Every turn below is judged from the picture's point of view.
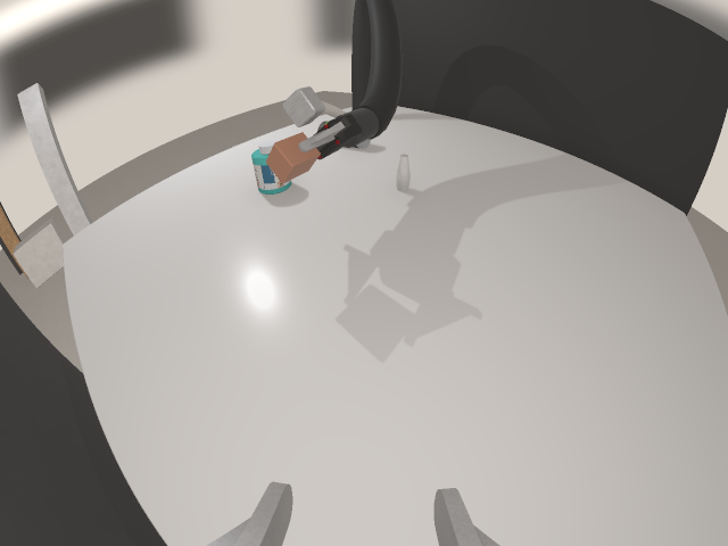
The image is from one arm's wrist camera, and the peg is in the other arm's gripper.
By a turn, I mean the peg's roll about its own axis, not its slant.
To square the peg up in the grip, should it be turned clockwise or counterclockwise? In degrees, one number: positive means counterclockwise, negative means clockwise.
-10
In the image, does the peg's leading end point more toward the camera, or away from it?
Toward
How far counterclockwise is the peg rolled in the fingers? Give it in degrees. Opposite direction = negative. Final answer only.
10
